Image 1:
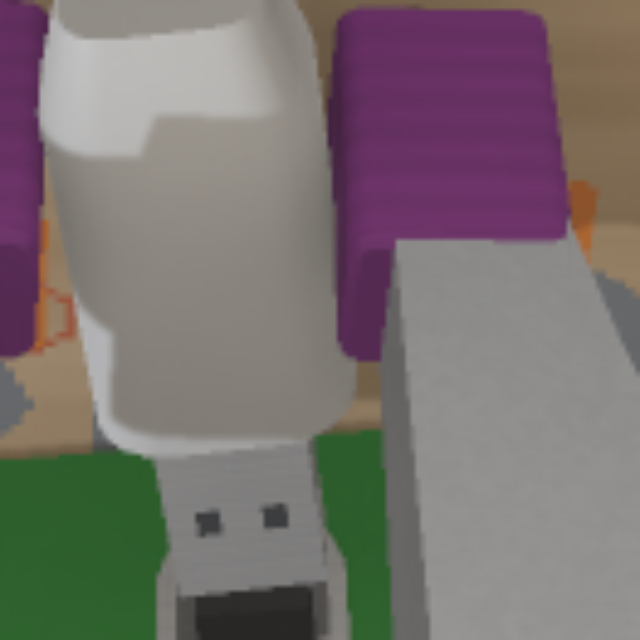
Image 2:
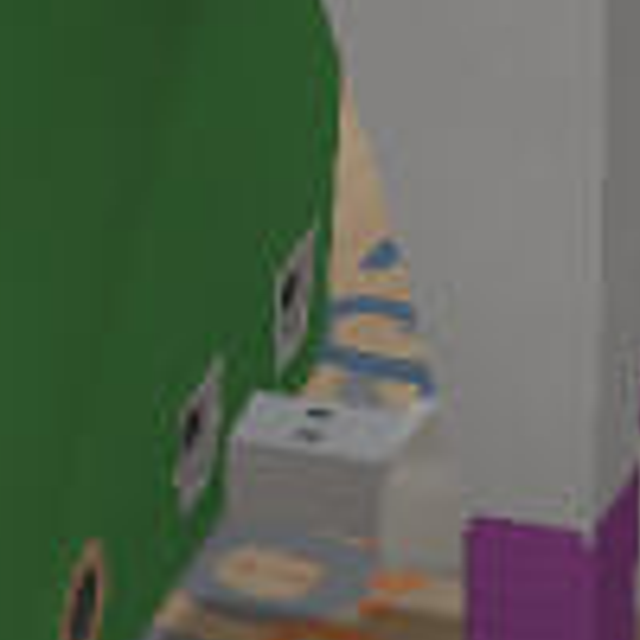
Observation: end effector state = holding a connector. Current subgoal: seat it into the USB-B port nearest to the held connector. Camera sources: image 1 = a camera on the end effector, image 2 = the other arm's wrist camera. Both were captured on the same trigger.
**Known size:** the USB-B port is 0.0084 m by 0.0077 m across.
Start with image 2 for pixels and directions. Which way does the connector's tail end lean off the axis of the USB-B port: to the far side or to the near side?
Far side

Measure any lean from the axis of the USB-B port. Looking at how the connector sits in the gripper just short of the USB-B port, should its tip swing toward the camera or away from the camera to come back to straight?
Its tip should swing 2.0° away from the camera.

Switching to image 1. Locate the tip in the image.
[253, 536]

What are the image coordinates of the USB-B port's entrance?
[251, 584]

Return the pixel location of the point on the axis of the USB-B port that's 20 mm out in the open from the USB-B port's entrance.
[223, 323]

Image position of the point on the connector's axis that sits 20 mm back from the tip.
[209, 272]

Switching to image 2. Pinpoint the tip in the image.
[236, 457]

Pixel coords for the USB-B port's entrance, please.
[198, 440]

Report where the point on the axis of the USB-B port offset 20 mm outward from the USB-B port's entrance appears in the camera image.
[461, 486]

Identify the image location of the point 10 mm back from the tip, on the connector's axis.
[368, 477]

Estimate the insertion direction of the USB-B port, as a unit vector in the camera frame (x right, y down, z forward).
[-0.94, -0.19, 0.30]

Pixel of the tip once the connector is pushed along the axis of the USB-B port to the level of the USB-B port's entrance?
[197, 450]

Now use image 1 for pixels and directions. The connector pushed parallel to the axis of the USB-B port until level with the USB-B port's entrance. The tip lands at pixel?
[257, 574]

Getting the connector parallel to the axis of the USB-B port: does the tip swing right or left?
Left

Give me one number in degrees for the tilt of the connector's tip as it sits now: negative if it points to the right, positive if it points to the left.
-2.3°
